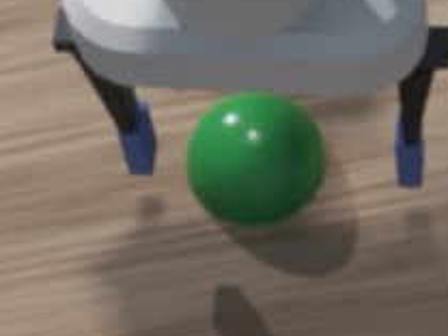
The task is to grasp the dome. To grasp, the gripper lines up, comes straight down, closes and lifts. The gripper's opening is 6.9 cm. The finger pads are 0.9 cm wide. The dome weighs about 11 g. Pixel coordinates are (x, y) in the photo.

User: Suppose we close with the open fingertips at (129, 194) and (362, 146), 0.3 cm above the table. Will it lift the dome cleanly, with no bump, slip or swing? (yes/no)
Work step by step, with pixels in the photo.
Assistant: Way in: clear.
The fingers overlap it by 1.8 cm from their tips.
Width at the pads: 4.0 cm
Once gripped, the pads press on it about 15° from head-on.
Weight: about 11 g
Center of mass: (253, 149), 0.4 cm horizontally from the middle of where it's gripped
The pads can hold that.
Answer: yes
